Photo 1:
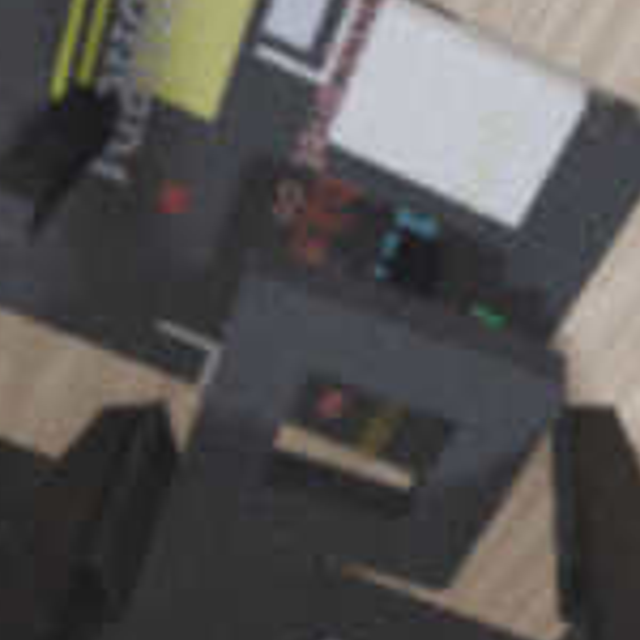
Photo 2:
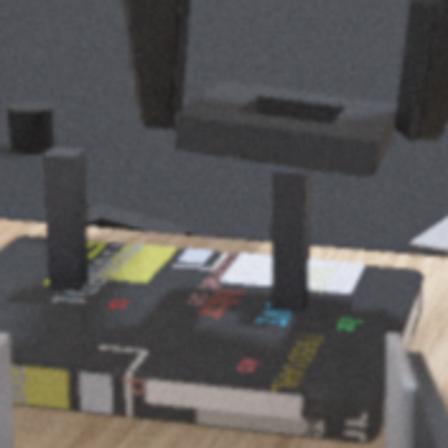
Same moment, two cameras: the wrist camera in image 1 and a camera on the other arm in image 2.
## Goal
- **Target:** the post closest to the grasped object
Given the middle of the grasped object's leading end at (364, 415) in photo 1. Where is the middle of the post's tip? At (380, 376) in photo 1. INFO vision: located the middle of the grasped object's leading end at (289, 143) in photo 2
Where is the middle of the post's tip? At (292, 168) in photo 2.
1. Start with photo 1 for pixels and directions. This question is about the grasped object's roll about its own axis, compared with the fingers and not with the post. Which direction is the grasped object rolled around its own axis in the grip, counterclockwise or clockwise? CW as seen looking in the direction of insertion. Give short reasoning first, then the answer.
Across its leading end, its midline runs from (212, 364) to (505, 463)
Square in the fingers, that would run from (209, 415) to (519, 415)
So it's rolled about 24° clockwise
Final answer: clockwise
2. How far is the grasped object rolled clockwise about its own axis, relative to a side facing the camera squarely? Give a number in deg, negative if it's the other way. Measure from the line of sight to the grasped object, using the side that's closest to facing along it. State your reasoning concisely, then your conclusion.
Across its leading end, its midline runs from (212, 364) to (505, 463)
Square to the camera, that would run from (207, 391) to (516, 439)
So it's rolled about 13° clockwise
Final answer: 13
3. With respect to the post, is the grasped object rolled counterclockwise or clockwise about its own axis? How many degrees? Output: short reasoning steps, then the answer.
Across its leading end, its midline runs from (212, 364) to (505, 463)
Matched to the post, that would run from (214, 361) to (504, 465)
So it's rolled about 1° counterclockwise
Final answer: 1° counterclockwise
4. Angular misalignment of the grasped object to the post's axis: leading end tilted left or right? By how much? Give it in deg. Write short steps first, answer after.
Leading end at (364, 415)
10 mm back along its center line: (355, 469)
If it were straight, that would be at (348, 468)
The difference has a component of 6.7 px right
At about 8.56 px/mm, that's 6.7 / 8.56 = 0.8 mm
Its tail end leans asin(0.8 / 10) = 5° that way, so its leading end points left
Final answer: 5° left
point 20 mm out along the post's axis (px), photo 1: (350, 482)
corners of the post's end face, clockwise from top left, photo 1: (365, 346), (415, 368), (395, 405), (346, 384)
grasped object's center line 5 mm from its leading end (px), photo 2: (292, 118)
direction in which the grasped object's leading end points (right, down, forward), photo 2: [-0.10, 0.94, 0.31]
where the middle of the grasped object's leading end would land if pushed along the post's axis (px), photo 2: (289, 171)
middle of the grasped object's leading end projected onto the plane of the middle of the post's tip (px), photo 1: (372, 387)
